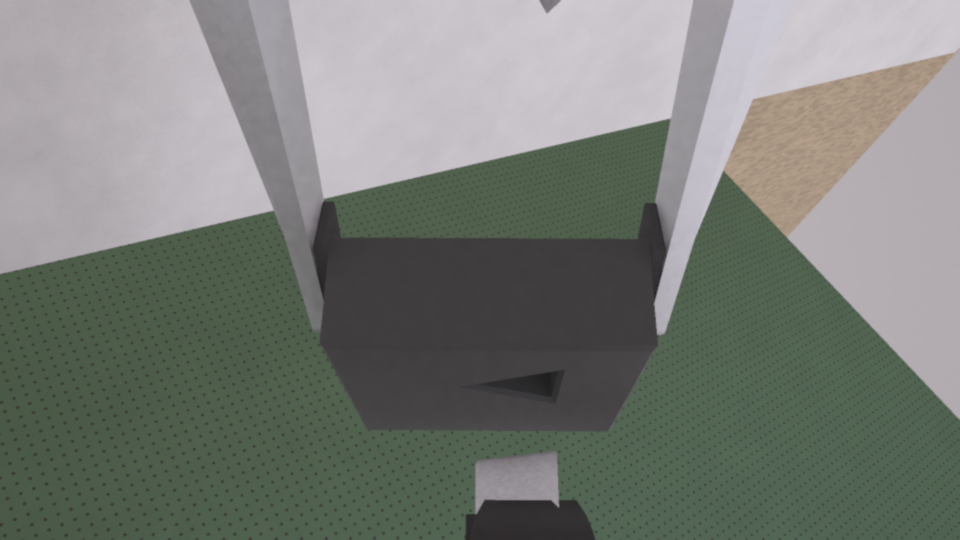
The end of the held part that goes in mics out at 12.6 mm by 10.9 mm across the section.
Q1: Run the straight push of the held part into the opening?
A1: Yes. It's lined up and straight, so guide it straight in.
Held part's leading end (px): (527, 460)
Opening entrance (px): (526, 387)
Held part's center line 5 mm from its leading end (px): (528, 496)
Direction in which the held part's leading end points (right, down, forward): [0.00, -0.91, 0.42]
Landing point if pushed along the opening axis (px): (526, 387)
